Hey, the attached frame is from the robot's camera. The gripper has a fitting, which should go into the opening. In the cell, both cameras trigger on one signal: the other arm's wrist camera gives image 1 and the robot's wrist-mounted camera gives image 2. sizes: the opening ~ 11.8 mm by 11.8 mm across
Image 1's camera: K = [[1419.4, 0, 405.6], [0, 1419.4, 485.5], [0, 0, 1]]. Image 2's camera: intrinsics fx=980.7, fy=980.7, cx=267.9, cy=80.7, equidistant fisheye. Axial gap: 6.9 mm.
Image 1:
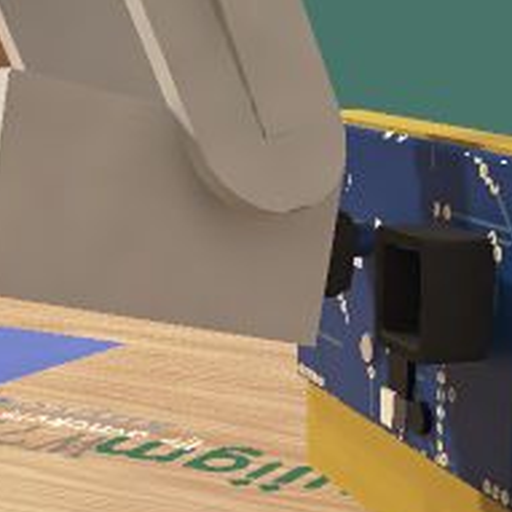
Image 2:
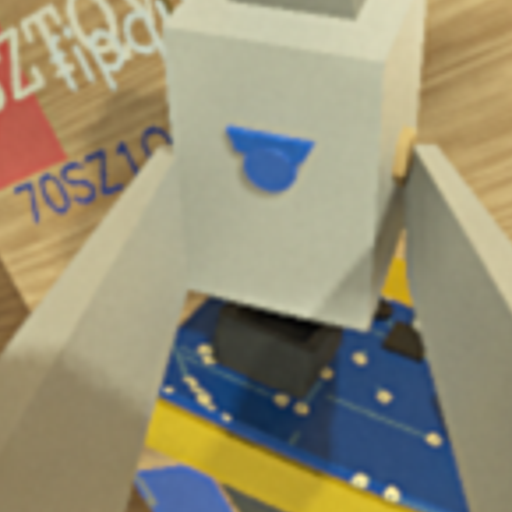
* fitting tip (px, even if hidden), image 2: [302, 292]
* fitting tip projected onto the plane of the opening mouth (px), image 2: [293, 330]
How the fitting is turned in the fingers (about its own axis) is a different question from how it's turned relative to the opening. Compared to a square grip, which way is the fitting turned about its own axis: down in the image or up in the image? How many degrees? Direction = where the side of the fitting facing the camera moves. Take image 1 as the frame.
down, 18°
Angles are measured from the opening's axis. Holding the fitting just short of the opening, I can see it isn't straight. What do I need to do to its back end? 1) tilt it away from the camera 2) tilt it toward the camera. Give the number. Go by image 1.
1
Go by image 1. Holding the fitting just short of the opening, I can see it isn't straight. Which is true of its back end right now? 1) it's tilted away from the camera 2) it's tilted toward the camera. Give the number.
2
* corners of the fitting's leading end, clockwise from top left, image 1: [329, 225], [360, 226], [350, 290], [319, 286]
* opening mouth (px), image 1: [399, 294]
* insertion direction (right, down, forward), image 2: [-0.17, 0.90, 0.40]
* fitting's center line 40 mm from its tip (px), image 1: [29, 194]
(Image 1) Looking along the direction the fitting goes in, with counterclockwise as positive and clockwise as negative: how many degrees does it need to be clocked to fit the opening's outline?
-7°
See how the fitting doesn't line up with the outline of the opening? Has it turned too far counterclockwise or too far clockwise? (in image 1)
counterclockwise
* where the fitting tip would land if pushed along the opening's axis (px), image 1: [390, 254]
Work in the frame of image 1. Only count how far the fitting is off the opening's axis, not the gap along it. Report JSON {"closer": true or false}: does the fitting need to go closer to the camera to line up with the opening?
{"closer": true}
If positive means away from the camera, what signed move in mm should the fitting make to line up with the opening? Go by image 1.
-2 mm
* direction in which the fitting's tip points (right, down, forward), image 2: [0.02, 0.83, 0.55]
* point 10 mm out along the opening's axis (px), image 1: [325, 298]
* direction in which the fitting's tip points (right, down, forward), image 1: [0.83, 0.08, 0.55]
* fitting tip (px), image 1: [339, 257]
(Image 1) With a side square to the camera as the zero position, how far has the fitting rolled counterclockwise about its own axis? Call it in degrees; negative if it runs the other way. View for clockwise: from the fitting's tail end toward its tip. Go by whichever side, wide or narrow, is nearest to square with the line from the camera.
+3
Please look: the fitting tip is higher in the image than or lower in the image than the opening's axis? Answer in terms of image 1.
higher
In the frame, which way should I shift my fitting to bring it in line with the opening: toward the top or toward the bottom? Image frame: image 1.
bottom
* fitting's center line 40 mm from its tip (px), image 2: [302, 49]
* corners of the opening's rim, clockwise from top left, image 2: [268, 274], [337, 302], [307, 342], [234, 311]
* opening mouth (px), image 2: [287, 307]
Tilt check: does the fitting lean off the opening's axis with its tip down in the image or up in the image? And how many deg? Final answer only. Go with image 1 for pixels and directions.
down, 12°
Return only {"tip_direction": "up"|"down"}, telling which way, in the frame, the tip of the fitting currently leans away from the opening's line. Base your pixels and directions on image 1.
{"tip_direction": "down"}
